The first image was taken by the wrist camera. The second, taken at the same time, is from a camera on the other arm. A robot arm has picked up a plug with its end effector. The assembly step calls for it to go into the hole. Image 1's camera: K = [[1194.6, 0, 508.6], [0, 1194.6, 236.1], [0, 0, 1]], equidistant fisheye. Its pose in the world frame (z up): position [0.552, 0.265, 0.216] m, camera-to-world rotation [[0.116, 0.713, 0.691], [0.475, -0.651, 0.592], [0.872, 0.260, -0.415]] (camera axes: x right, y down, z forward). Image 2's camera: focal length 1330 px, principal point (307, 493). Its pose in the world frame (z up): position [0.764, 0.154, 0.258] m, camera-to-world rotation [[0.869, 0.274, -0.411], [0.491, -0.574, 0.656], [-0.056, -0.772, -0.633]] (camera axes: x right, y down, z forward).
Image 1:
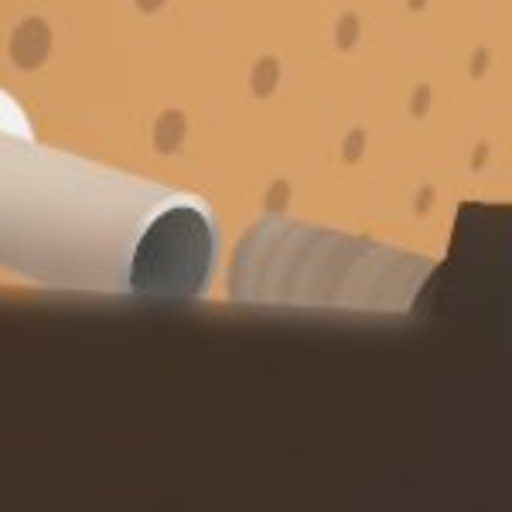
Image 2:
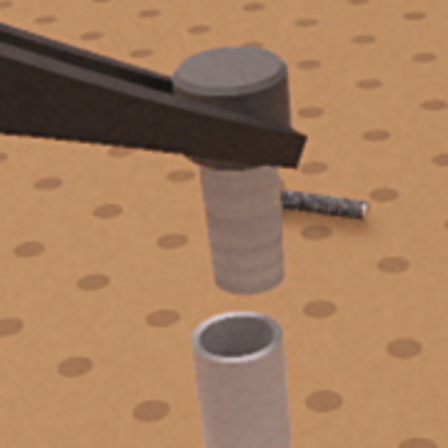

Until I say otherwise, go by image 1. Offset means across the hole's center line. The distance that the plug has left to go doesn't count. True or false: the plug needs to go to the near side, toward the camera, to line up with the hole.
True
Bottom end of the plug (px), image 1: (262, 265)
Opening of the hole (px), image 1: (172, 263)
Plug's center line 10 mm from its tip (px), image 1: (330, 289)
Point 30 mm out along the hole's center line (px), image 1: (379, 341)
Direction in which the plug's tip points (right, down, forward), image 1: [-0.87, -0.26, 0.41]
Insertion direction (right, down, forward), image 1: [-0.87, -0.26, 0.41]
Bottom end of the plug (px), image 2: (249, 277)
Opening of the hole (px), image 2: (236, 336)
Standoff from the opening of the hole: 10 mm
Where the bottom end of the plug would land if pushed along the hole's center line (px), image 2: (253, 324)
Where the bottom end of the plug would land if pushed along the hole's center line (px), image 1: (198, 242)
